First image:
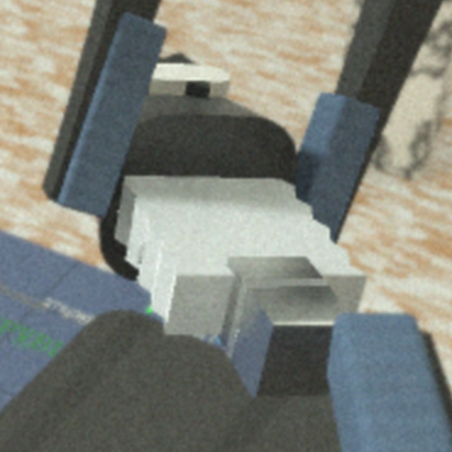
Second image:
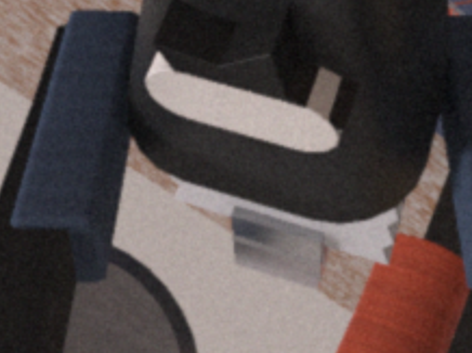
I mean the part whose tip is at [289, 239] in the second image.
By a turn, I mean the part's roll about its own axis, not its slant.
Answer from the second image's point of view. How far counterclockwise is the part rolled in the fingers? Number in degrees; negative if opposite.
-16.7

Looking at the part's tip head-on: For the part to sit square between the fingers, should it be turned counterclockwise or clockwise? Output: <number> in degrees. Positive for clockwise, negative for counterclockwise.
16.7

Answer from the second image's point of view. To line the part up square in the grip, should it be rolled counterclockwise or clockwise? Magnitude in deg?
16.7° counterclockwise

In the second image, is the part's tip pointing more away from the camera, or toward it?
Away

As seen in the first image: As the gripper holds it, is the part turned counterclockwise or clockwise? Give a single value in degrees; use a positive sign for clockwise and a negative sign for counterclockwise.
-16.7
